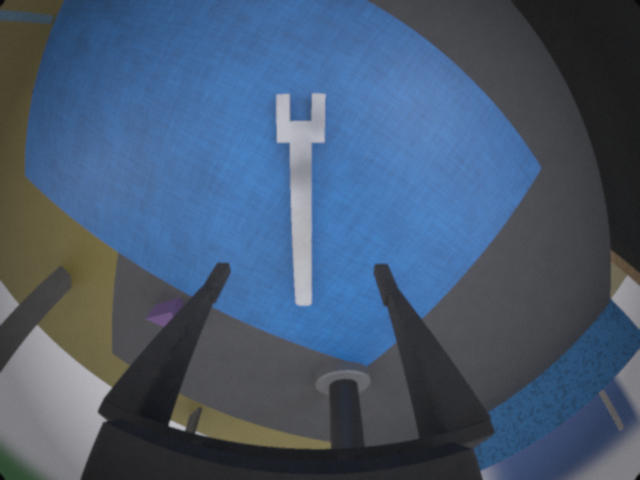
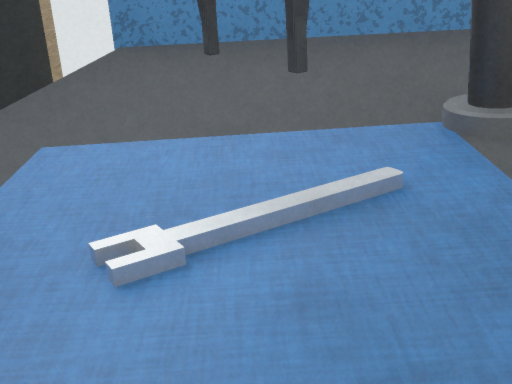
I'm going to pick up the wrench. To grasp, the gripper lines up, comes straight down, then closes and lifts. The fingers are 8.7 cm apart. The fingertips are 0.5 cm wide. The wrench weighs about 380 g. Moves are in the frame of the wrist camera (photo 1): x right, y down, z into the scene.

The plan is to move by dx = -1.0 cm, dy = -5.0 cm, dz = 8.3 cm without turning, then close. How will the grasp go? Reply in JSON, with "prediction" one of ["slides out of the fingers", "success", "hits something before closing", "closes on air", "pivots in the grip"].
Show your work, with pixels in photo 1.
Open fingertips: (251, 204) and (343, 204)
Their height above the table: 0.5 cm
Way in: clear.
The fingers overlap it by 0.6 cm from their tips.
Width at the pads: 1.7 cm
Once gripped, the pads press on it head-on.
Weight: about 380 g
Center of mass: (301, 203), 0.1 cm horizontally from the middle of where it's gripped
The pads can hold that.
Answer: {"prediction": "success"}

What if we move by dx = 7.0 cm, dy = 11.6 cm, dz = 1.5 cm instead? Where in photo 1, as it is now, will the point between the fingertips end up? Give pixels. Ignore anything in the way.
(393, 406)

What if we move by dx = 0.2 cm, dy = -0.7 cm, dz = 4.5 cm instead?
(308, 252)

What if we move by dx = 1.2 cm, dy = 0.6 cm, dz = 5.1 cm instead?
(321, 268)

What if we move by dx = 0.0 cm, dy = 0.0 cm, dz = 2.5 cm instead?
(303, 264)
